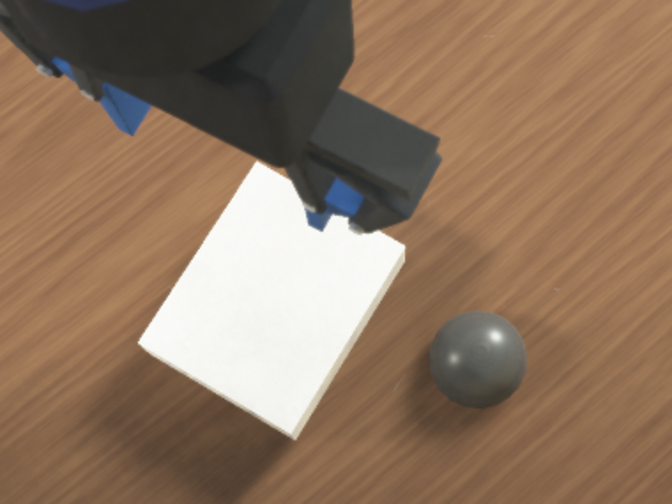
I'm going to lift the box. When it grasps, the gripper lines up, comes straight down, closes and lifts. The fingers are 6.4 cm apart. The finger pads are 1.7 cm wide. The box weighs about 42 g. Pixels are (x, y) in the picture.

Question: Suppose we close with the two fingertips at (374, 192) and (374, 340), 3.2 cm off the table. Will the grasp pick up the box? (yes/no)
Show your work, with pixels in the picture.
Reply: Way in: clear.
Between the pads: nothing. They close 0.8 cm short of it.
Answer: no
